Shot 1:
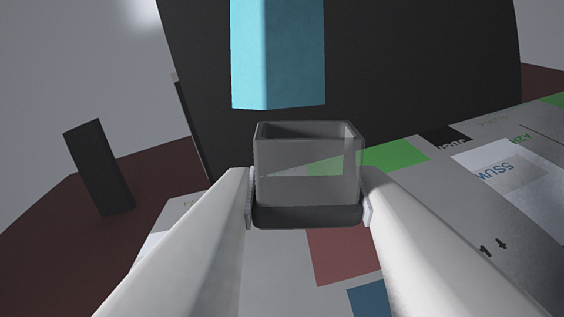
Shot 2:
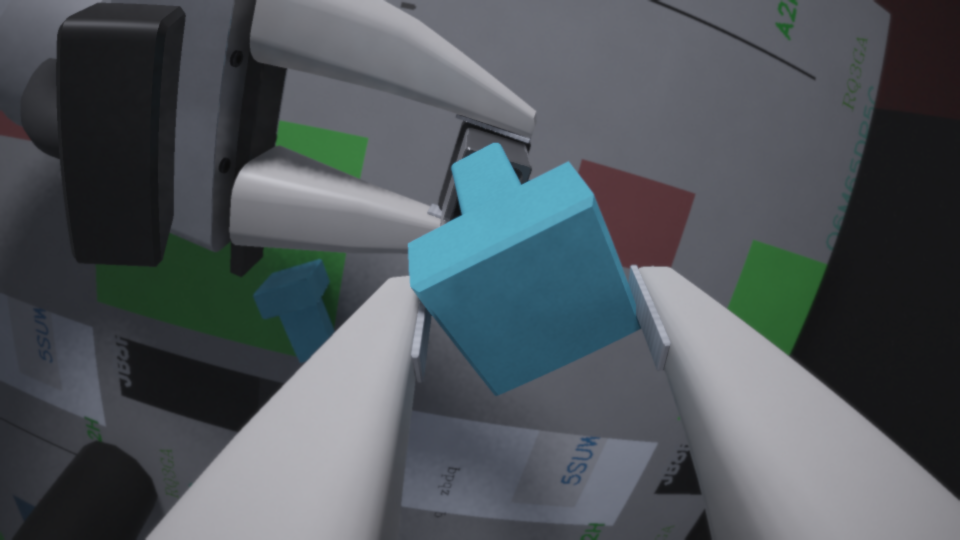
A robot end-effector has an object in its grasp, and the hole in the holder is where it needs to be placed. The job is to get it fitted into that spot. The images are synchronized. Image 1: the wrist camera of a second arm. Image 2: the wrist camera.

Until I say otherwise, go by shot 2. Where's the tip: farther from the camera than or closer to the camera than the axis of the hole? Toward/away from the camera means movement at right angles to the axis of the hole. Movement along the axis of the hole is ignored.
closer

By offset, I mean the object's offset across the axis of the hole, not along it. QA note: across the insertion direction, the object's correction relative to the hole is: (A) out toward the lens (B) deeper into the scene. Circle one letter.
B

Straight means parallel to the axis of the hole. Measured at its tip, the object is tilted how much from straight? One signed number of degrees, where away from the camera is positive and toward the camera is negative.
-3°

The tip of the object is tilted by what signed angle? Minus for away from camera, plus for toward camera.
+3°

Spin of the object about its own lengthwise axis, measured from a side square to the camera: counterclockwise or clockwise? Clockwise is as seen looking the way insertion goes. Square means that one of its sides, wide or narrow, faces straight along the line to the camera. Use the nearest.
counterclockwise

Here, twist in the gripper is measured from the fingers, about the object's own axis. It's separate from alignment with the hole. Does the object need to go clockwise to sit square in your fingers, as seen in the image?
Yes

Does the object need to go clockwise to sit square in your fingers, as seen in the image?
Yes

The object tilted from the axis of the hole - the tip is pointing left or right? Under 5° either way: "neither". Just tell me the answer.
left

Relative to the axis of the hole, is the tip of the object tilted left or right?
left

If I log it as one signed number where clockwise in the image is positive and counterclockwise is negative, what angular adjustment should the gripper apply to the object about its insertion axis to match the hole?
44°

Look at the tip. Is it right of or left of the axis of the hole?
right

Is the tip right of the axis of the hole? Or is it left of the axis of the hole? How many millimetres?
right, 2.7 mm
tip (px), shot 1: (280, 105)
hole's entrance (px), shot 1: (307, 129)
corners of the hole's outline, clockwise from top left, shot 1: (265, 122), (344, 122), (355, 136), (262, 137)
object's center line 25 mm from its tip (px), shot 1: (278, 9)
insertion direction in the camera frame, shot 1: [0.01, 0.93, 0.37]
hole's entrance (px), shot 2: (483, 203)
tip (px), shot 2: (494, 190)
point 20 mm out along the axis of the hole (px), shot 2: (484, 241)
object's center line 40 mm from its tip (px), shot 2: (531, 289)
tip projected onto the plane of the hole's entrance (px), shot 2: (493, 180)
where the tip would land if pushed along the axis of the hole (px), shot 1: (280, 128)

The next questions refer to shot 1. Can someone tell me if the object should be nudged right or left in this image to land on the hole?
It should be nudged right.

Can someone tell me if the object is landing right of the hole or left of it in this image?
It's landing left of it.
